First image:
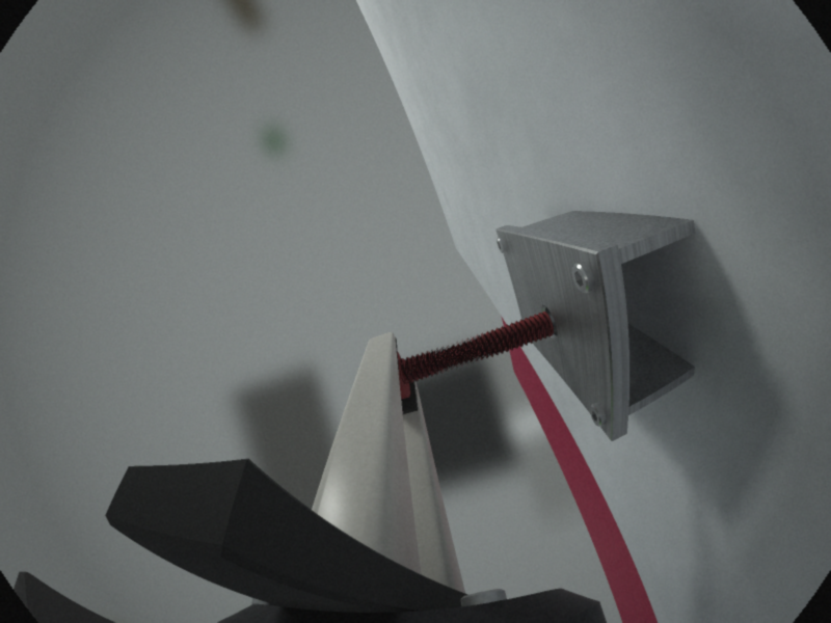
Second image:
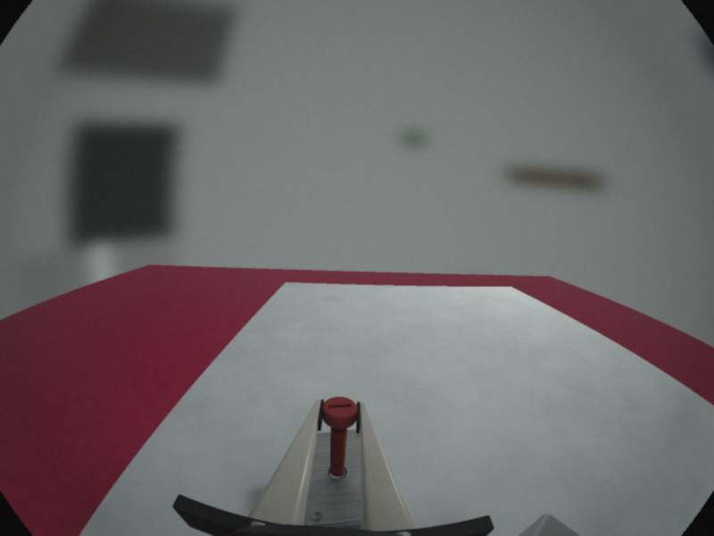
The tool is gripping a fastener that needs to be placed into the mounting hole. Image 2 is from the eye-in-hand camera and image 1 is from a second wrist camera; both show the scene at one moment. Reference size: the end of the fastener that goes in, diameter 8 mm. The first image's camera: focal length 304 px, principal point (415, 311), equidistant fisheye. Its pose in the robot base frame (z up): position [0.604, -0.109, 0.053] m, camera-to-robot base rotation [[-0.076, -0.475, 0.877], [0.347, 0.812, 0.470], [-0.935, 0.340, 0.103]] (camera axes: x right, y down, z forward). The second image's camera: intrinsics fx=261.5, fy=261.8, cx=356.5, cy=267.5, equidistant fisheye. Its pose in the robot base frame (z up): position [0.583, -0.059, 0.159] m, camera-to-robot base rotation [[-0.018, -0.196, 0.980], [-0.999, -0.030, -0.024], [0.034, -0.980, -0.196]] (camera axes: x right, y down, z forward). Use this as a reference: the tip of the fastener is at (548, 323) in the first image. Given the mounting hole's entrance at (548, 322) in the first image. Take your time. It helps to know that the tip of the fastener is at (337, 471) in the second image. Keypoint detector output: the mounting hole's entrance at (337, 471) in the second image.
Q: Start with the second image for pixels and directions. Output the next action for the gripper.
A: It's lined up and straight, so guide it straight in.
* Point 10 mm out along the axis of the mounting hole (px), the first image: (518, 334)
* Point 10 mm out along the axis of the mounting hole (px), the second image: (337, 461)
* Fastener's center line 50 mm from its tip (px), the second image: (339, 410)
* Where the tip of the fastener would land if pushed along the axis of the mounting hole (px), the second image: (337, 471)
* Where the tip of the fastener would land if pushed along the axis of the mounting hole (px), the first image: (549, 323)
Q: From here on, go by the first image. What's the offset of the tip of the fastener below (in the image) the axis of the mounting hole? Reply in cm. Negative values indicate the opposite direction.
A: +0.02
